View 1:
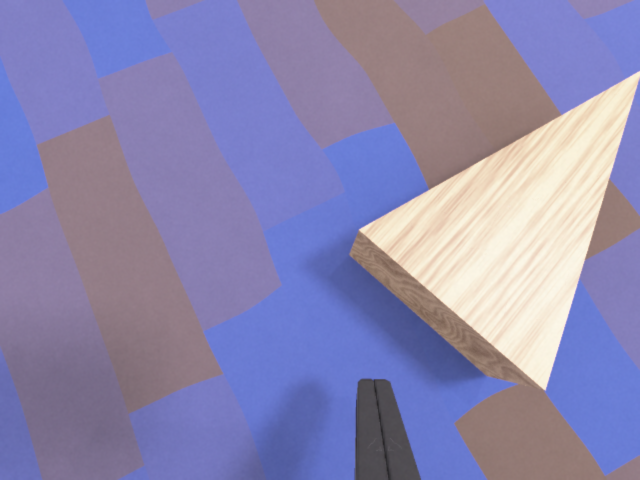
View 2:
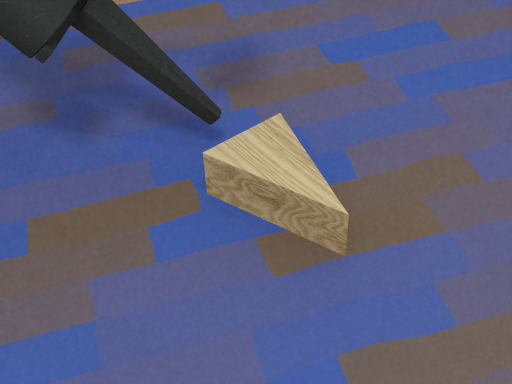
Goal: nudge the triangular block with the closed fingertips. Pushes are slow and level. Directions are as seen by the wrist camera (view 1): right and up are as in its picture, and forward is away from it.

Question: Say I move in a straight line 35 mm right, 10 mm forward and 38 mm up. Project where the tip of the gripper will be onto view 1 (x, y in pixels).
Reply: (481, 252)

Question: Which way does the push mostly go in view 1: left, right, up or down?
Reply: up

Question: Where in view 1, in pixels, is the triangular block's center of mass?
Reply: (492, 234)

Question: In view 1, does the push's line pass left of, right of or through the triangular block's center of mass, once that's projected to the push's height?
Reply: Through it

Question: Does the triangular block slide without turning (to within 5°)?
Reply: Yes.

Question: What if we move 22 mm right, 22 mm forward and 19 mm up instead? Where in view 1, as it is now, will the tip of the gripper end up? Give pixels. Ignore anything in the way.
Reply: (428, 307)

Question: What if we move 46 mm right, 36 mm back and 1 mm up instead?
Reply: (636, 454)

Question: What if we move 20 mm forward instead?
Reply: (364, 366)

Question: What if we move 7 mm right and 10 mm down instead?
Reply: (397, 424)

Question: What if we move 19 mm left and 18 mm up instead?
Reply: (306, 324)

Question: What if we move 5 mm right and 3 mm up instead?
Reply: (390, 377)
